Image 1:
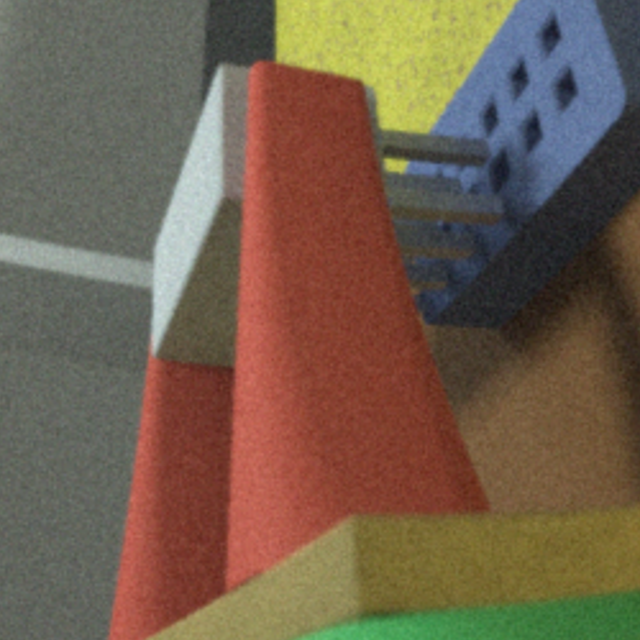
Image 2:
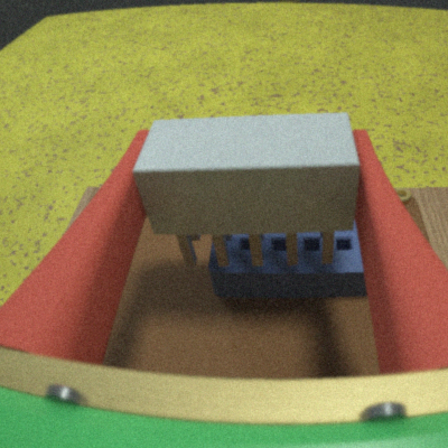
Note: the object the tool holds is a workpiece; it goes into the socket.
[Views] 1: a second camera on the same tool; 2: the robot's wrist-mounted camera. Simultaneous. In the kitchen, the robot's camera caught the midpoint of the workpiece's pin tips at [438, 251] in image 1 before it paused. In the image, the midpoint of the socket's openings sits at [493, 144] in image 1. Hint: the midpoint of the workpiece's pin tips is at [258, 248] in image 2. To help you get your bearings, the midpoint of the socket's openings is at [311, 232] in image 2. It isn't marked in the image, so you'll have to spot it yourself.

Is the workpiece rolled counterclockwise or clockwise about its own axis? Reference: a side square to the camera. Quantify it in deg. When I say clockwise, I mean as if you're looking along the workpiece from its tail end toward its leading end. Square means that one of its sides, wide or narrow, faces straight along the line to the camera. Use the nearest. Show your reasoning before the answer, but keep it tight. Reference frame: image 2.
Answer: Across its leading end, its midline runs from [189, 249] to [330, 246]
Square to the camera, that would run from [188, 256] to [329, 239]
So it's rolled about 8° clockwise
Answer: clockwise, 8°

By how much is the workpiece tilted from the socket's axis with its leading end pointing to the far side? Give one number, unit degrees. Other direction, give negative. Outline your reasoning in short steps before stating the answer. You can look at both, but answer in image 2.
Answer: If it were straight, the workpiece would be seen about 41° from end-on
It's seen about 40° from end-on
Its tail end leans 41 - 40 = 1° to the near side, so its leading end points to the far side
Answer: 1

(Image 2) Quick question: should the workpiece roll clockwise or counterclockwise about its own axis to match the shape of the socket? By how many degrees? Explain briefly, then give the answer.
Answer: Across its leading end, its midline runs from [189, 249] to [330, 246]
Matched to the socket, that would run from [189, 248] to [330, 247]
So it's rolled about 1° counterclockwise
Answer: clockwise, 1°

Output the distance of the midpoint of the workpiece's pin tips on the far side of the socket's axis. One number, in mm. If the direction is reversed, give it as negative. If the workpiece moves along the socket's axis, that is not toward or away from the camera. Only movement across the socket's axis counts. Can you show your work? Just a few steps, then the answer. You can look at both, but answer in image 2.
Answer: Image 2: leading end at [258, 248], socket at [311, 232]
Image 1: leading end at [438, 251], socket at [493, 144]
Let g be the gap along the axis, d the offset away from image 2's camera, and s the offset to the right in image 2
s ≈ -13.1 mm
In image 2 it looks -4.8 mm out along the axis: 0.68 g + 0.73 d + 0.06 s = -4.8
In image 1 it looks 14.4 mm across the axis (down is positive): -0.77 d - 0.63 s = 14.4
Solving: g = 2.7 mm, d = -8.0 mm
Answer: -8.0
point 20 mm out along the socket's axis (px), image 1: [338, 121]
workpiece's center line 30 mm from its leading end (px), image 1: [200, 229]
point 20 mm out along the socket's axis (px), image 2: [314, 171]
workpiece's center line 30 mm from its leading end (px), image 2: [246, 148]
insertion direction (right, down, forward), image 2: [0.01, 0.81, 0.59]
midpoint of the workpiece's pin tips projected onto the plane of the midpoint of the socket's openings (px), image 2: [259, 255]
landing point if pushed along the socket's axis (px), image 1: [457, 252]
